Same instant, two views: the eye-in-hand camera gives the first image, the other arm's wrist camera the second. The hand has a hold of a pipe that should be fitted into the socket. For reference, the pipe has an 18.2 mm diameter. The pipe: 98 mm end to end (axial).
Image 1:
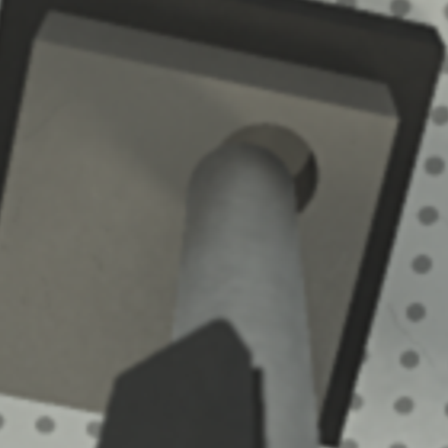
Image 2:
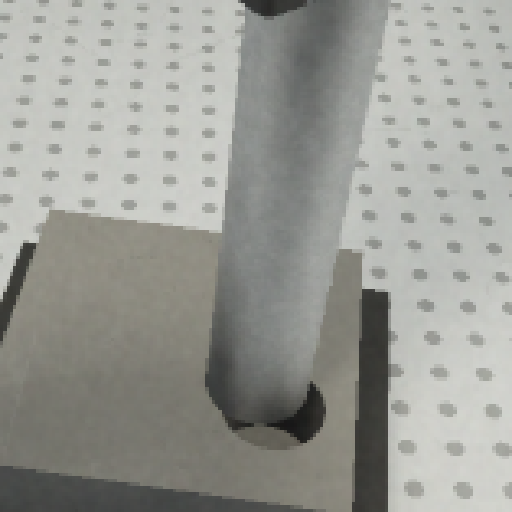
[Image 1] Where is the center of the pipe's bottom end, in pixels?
(241, 193)
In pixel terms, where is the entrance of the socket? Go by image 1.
(264, 175)
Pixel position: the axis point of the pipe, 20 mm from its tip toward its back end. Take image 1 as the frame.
(240, 241)
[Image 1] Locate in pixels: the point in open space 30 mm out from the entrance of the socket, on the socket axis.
(267, 249)
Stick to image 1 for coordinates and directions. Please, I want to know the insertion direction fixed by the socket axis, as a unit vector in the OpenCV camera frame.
[-0.02, -0.24, 0.97]
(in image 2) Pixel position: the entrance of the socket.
(273, 405)
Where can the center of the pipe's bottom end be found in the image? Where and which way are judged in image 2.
(256, 383)
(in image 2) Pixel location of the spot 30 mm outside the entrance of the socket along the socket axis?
(293, 287)
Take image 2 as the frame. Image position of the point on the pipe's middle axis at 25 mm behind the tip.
(272, 284)
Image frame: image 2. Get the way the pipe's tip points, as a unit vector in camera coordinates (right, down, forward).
[-0.09, 0.70, 0.71]
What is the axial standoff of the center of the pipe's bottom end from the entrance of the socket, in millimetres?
1.6
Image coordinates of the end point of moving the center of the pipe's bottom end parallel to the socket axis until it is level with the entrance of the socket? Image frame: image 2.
(255, 389)
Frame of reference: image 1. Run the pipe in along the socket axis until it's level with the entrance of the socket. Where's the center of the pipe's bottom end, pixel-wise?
(241, 190)
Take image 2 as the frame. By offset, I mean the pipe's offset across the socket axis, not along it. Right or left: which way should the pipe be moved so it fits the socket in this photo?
right
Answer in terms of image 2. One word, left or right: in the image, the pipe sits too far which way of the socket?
left
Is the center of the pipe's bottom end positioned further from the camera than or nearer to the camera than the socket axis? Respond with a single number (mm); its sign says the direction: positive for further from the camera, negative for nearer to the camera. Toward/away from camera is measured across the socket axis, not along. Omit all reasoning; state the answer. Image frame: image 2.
3.1
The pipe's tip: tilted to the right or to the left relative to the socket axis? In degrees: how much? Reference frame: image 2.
0°
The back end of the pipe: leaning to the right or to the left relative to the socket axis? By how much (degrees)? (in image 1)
0°
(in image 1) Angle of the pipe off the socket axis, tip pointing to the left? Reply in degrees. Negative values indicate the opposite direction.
0
